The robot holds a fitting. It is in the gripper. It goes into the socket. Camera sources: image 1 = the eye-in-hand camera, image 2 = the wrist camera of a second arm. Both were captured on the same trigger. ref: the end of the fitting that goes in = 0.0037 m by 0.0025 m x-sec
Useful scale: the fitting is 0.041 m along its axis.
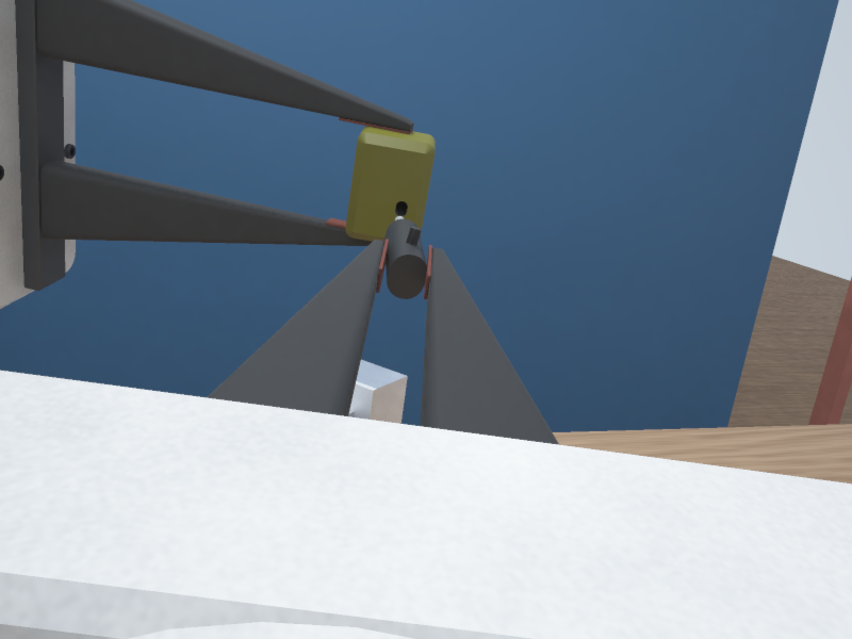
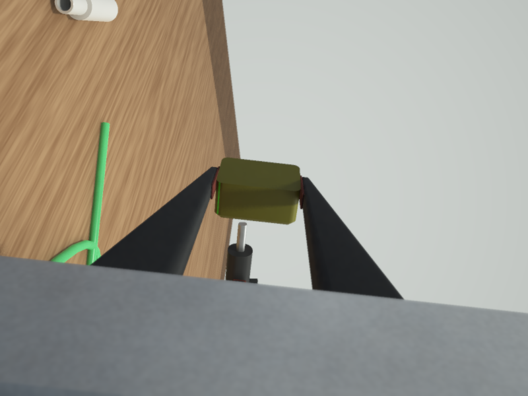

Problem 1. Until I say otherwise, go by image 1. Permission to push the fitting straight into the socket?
No. Tilt the fitting's rear end 6 deg left, pivoting on its leading end. Turn it 7 deg counterclockwise, as seen from its rear end. Move the fitting 1.1 mm toward the camera. Then slide it straight in.
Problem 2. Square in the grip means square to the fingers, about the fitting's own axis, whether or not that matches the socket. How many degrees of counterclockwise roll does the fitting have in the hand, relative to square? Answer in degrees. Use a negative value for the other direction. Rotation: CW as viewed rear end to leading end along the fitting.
-9
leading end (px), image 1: (399, 222)
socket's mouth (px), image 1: (401, 208)
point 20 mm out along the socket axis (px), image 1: (397, 229)
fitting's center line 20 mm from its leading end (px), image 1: (402, 246)
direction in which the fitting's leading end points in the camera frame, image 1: [-0.08, -0.41, 0.91]
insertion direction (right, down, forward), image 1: [0.02, -0.39, 0.92]
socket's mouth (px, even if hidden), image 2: (247, 203)
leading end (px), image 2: (242, 223)
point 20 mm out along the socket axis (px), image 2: (243, 244)
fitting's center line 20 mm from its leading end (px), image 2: (239, 260)
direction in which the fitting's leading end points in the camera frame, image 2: [0.10, -0.81, -0.58]
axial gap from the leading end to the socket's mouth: 9.9 mm
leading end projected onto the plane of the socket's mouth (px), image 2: (244, 203)
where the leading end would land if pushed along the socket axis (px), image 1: (400, 212)
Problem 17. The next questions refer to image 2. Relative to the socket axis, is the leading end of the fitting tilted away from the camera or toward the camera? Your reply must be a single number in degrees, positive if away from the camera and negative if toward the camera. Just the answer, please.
-6
